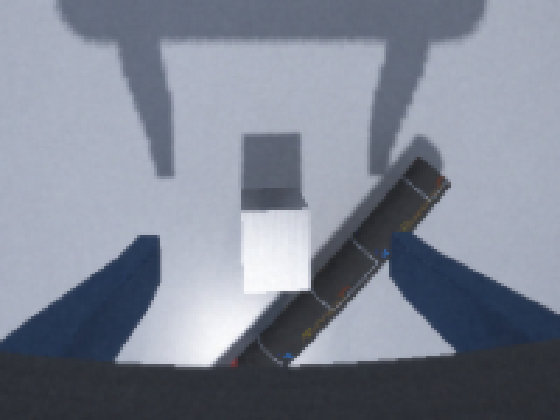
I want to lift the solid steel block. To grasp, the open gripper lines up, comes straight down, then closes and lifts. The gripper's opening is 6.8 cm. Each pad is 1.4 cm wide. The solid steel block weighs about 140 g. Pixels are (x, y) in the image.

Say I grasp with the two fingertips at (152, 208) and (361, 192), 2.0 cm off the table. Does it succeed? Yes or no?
Yes
